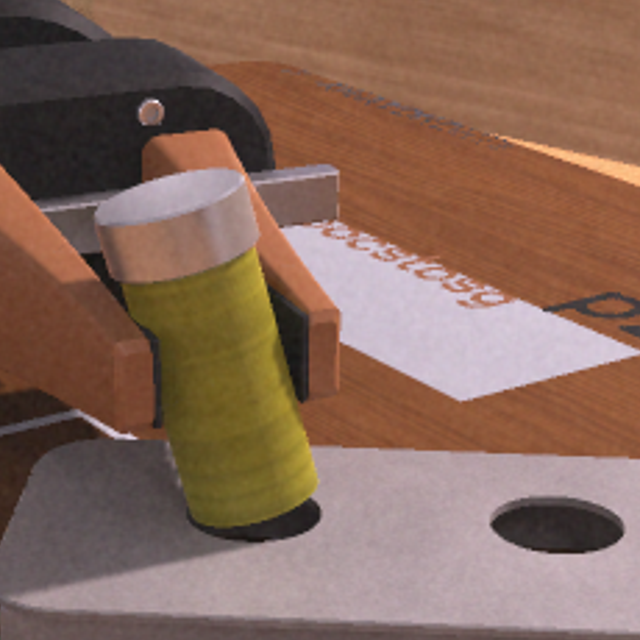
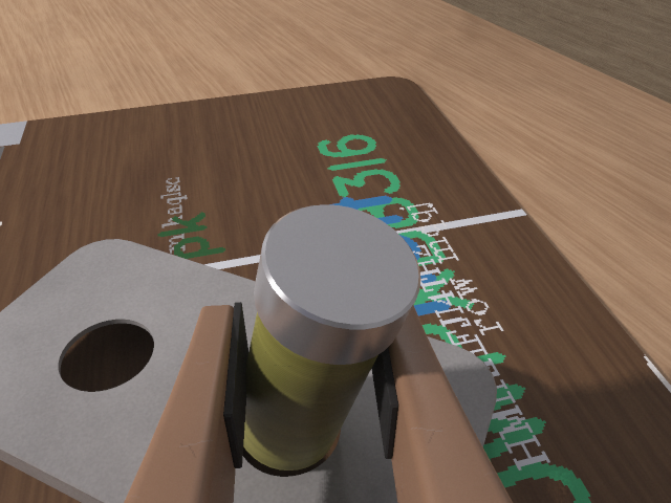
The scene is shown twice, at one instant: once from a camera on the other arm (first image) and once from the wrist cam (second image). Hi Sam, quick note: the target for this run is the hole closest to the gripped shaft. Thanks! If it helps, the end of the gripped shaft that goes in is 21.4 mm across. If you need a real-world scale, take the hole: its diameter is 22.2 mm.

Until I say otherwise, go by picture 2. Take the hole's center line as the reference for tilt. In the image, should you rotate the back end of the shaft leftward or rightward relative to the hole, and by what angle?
Leftward, 12°
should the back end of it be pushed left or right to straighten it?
left
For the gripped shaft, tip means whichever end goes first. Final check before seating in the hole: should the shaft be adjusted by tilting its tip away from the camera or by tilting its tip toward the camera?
It should be adjusted by tilting its tip 9° toward the camera.
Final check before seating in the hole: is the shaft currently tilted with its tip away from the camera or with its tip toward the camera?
It is tilted with its tip 9° away from the camera.
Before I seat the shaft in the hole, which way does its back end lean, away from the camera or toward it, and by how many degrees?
Toward the camera, by 9 degrees.
